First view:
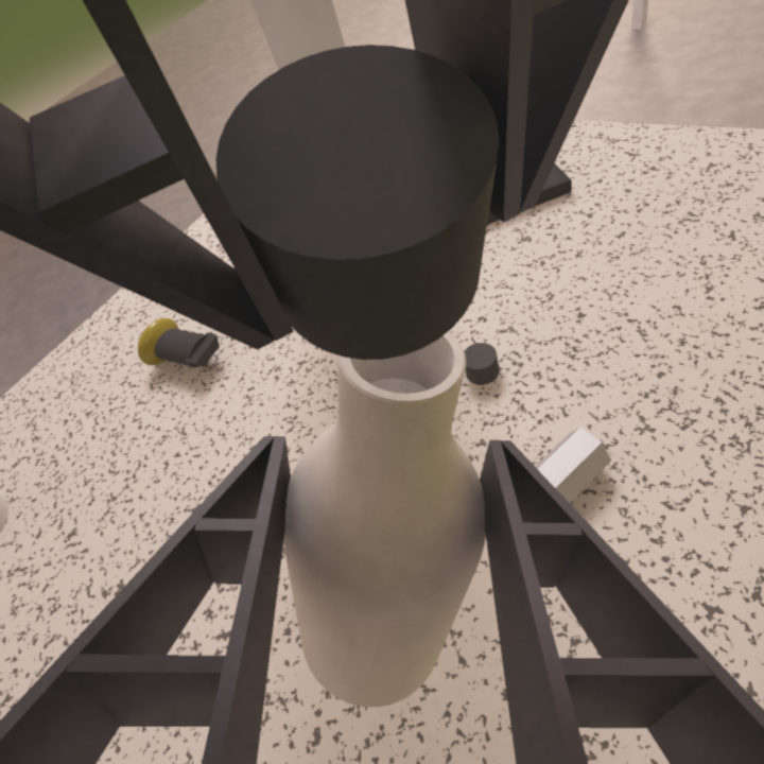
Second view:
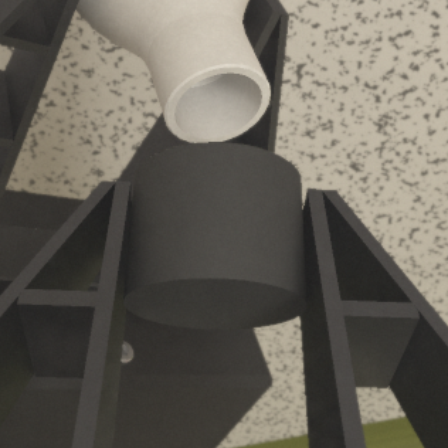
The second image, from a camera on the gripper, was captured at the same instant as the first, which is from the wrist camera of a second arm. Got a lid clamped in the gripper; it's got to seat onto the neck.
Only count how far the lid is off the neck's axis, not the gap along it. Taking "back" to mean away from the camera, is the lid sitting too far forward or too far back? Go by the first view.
too far forward
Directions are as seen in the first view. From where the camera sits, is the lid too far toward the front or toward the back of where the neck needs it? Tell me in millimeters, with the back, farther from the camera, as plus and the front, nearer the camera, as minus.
-1 mm
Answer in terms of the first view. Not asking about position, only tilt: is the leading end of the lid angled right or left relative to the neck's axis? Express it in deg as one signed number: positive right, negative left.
6
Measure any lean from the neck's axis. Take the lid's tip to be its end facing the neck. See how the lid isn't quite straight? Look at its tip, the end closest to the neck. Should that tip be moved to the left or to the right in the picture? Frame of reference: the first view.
Left
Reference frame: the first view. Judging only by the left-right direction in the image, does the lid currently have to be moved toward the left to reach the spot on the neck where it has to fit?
No
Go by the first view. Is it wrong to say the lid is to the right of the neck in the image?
Yes
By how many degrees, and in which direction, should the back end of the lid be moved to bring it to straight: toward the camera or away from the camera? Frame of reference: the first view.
20°, away from the camera
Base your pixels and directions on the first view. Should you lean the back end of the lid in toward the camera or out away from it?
away
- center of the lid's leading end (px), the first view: [375, 267]
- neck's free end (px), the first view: [402, 353]
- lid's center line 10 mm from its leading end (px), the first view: [363, 192]
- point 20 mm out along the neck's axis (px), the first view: [420, 187]
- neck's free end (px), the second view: [218, 107]
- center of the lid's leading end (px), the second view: [217, 180]
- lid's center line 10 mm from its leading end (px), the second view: [215, 261]
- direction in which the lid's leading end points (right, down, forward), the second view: [0.02, -0.86, 0.51]
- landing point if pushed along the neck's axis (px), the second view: [192, 107]
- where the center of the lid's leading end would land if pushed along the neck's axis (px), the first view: [370, 359]
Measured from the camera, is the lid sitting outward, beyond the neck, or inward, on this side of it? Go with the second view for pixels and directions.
Inward
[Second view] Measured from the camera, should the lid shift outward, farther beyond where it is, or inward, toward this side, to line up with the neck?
Outward
